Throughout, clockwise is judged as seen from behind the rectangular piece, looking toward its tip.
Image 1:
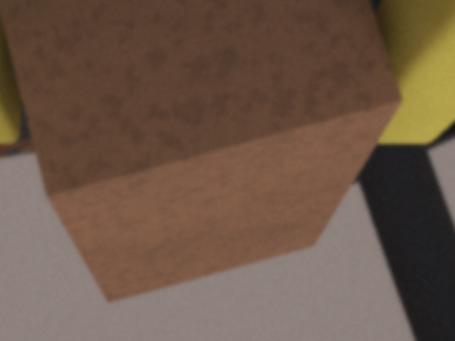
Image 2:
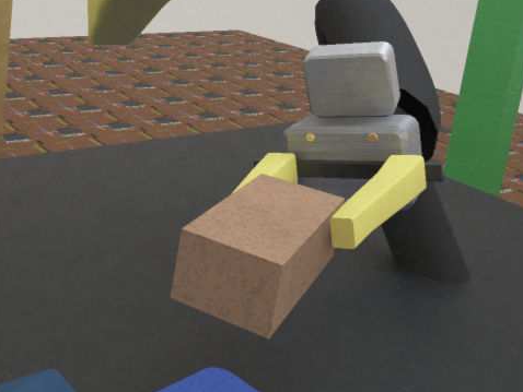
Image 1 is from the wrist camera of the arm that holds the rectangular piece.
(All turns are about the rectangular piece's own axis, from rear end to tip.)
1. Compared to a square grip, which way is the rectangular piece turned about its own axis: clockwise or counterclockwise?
counterclockwise

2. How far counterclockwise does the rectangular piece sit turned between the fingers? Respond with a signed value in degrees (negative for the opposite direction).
16
